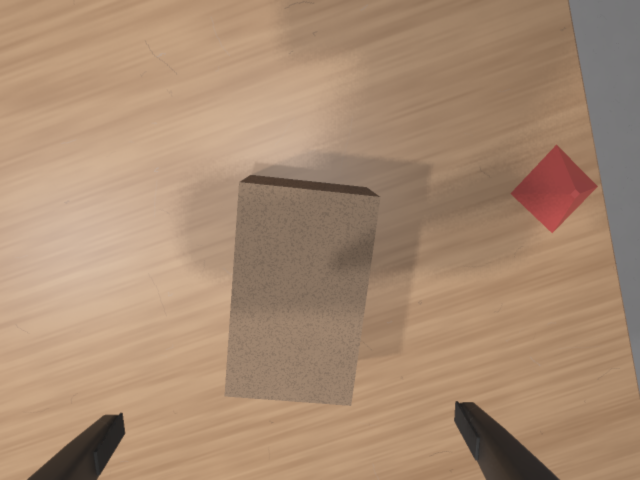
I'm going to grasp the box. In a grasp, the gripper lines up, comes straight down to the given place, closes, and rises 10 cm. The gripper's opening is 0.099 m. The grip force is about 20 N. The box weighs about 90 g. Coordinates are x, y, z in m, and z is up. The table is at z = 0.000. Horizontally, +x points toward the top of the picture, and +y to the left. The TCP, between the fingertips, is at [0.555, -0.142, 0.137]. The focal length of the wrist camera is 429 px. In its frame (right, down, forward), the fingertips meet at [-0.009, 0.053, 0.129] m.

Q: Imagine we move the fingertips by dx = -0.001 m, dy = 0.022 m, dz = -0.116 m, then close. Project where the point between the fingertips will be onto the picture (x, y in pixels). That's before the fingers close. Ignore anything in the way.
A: [256, 289]

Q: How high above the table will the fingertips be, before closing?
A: 0.022 m

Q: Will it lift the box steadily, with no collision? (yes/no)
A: no

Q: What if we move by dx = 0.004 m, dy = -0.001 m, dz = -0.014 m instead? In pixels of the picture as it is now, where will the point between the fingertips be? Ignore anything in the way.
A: [296, 380]

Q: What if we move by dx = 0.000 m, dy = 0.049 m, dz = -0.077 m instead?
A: [190, 317]

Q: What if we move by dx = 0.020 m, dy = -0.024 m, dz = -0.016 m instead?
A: [364, 331]
